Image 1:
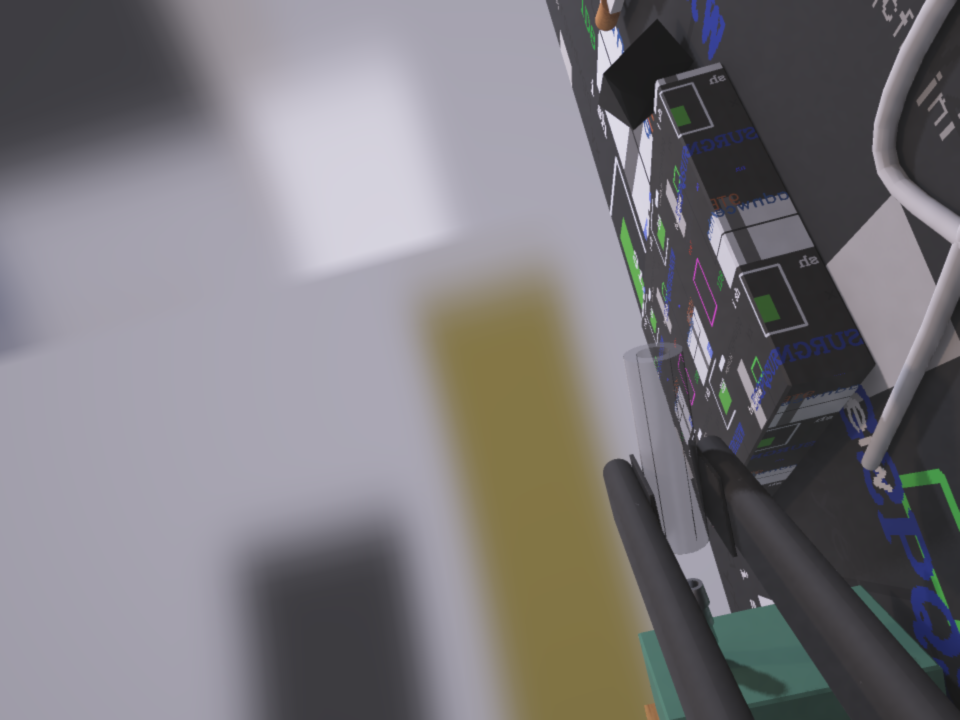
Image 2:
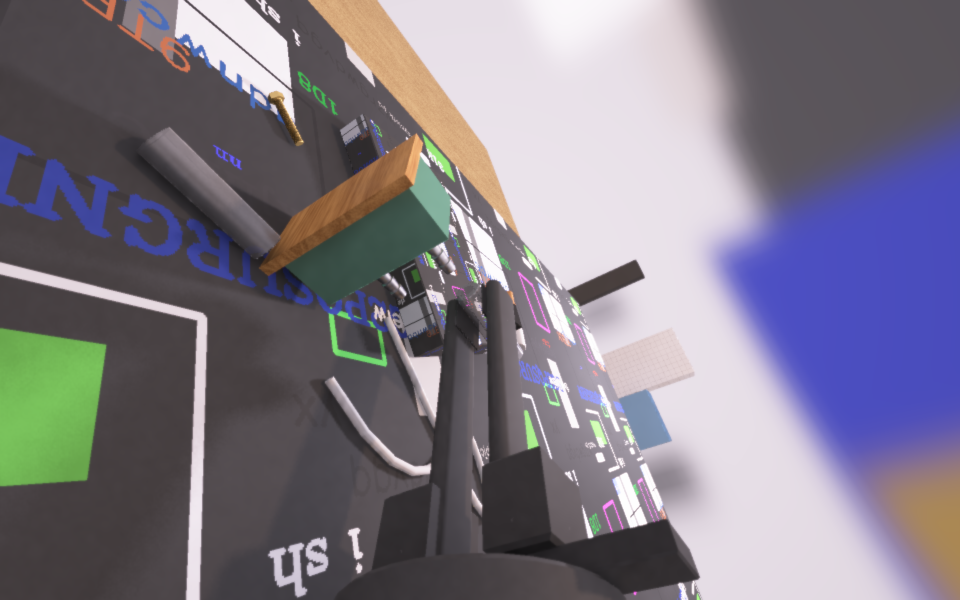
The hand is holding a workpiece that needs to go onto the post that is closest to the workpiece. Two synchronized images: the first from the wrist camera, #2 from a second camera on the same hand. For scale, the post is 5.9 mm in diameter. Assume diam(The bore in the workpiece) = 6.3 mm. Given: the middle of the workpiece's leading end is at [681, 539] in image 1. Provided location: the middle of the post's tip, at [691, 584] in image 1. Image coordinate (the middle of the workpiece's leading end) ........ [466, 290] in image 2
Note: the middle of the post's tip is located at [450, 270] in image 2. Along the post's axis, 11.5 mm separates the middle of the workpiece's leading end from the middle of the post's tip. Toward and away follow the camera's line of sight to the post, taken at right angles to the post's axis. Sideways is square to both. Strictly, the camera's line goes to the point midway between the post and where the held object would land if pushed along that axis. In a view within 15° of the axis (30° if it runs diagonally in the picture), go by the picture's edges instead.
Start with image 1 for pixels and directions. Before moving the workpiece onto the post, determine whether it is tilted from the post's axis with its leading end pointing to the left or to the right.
left

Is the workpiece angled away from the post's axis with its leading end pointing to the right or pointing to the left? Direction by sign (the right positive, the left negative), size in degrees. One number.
-3

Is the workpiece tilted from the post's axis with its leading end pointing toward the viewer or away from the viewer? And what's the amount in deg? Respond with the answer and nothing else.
away, 5 degrees

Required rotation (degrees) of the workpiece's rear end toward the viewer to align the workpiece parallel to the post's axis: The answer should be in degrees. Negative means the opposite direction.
-5

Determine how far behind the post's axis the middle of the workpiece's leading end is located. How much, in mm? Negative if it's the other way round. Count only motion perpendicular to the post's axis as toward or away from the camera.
-1.3
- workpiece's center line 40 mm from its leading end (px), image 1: [653, 361]
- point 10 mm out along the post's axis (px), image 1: [682, 542]
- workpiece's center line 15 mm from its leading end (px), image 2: [484, 316]
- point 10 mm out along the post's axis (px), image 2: [464, 286]
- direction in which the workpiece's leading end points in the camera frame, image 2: [-0.48, -0.71, -0.51]
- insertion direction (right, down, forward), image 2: [-0.52, -0.64, -0.56]
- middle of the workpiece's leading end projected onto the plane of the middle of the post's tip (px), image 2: [451, 271]
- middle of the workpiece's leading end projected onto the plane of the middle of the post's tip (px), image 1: [692, 587]
